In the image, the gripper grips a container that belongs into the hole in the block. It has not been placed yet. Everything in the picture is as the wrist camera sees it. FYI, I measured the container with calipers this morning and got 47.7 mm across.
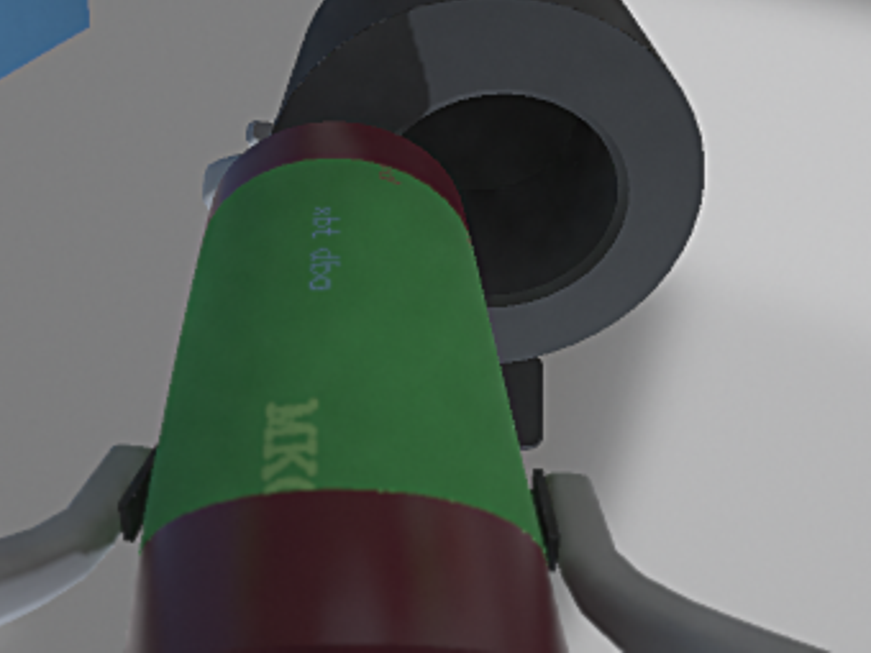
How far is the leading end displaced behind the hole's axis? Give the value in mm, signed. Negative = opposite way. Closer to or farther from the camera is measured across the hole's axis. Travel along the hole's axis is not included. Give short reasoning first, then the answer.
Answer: Leading end at (337,227), hole at (498,208)
Gap along the axis ≈ 11.7 mm
Pushed straight in, it lands at (342,192)
Its miss has a component of 16.7 px toward the viewer
Scale that way ≈ 4.07 px/mm
Offset = 16.7 / 4.07 = 4.1 mm
Answer: -4.1
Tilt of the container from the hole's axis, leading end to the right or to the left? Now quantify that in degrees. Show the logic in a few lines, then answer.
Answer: Leading end at (337,227)
50 mm back along its center line: (338,438)
If it were straight, that would be at (310,437)
The difference has a component of 28.3 px to the right
At about 7.23 px/mm, that's 28.3 / 7.23 = 3.9 mm
Its rear end leans asin(3.9 / 50) = 4° that way, so its leading end points to the left
Answer: left, 4°
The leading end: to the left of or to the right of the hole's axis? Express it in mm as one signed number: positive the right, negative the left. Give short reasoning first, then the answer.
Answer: Leading end at (337,227), hole at (498,208)
Gap along the axis ≈ 11.7 mm
Pushed straight in, it lands at (342,192)
Its miss has a component of 156.0 px to the left
Scale that way ≈ 4.98 px/mm
Offset = 156.0 / 4.98 = 31.3 mm
Answer: -31.3
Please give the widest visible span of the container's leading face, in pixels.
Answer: 231 px
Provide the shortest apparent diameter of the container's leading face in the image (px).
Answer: 185 px
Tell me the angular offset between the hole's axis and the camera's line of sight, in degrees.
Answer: 36°
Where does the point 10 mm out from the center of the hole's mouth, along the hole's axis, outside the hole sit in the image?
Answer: (502,238)
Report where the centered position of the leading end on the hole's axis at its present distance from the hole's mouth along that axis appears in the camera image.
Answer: (503,243)
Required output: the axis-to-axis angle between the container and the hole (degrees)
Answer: 4°
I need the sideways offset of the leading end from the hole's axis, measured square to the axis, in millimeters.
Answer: 31.6 mm
